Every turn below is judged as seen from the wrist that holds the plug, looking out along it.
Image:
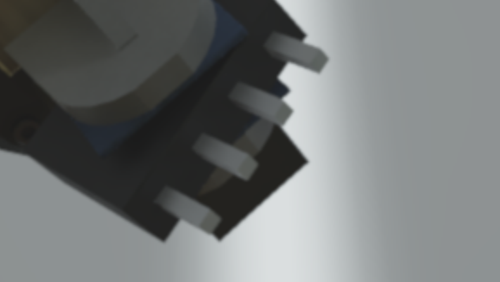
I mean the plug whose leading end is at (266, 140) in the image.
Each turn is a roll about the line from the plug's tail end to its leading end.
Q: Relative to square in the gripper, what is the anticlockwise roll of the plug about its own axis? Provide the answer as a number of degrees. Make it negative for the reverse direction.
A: -5.1
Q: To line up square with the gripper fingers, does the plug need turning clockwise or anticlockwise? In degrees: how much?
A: 5.1° anticlockwise
